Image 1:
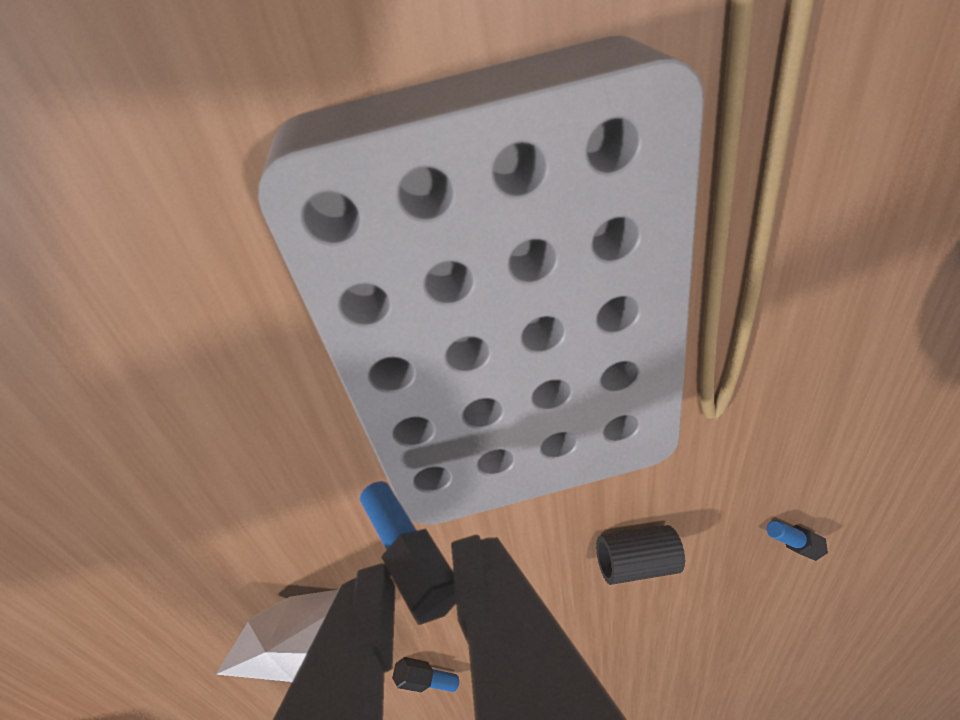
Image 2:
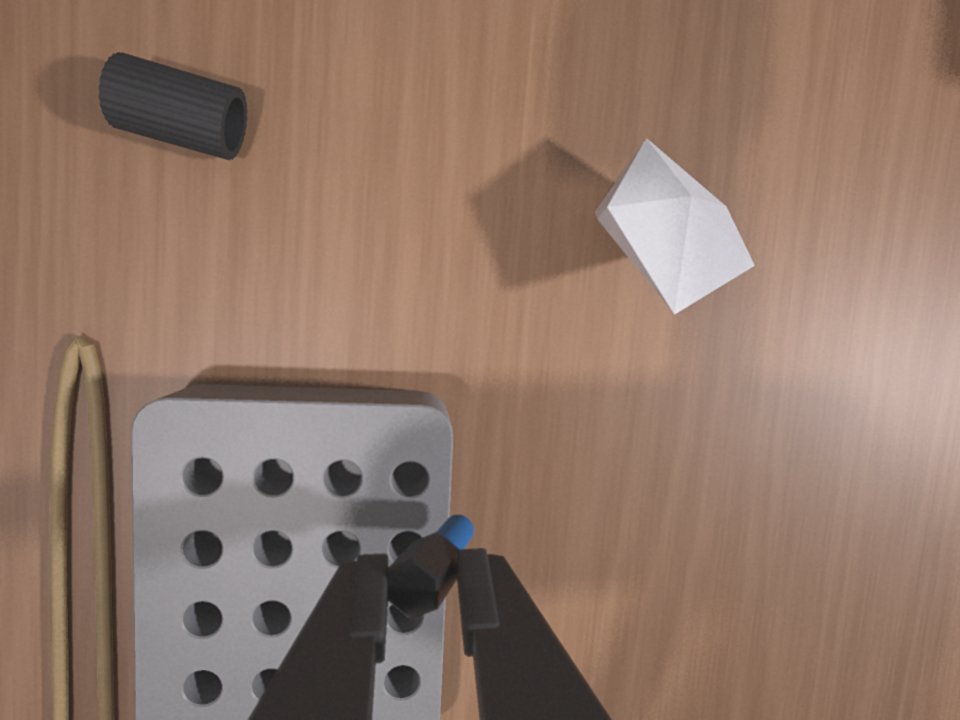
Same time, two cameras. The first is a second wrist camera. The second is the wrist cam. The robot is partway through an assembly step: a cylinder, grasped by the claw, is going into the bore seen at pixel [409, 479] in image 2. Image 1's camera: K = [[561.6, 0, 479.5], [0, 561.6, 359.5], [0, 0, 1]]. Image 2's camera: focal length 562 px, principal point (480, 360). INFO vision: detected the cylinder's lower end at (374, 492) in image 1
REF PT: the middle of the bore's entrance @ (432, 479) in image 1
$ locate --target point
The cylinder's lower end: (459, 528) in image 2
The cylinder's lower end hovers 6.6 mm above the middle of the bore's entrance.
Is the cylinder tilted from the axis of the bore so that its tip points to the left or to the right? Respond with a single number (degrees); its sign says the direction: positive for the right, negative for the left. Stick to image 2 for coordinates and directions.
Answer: 21

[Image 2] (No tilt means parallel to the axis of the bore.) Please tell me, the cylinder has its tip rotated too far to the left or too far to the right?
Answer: Too far to the right.

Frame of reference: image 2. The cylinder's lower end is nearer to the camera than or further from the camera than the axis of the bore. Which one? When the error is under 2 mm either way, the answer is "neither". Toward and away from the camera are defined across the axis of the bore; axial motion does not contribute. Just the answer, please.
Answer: further

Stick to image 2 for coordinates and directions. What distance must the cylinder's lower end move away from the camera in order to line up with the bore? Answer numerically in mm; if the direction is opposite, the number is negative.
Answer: -10.5

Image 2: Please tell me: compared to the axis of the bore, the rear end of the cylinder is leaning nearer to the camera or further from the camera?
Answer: nearer

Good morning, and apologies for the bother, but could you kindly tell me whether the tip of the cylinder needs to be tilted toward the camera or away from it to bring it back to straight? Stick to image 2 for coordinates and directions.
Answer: Toward
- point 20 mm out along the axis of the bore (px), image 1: (443, 554)
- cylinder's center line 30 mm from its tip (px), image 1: (438, 603)
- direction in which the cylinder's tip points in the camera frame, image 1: [-0.52, -0.50, 0.70]
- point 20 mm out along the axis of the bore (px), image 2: (408, 511)
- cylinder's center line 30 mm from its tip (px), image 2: (411, 589)
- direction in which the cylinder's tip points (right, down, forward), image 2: [0.25, -0.07, 0.97]
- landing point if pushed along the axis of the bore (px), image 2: (457, 517)
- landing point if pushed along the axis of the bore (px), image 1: (372, 468)
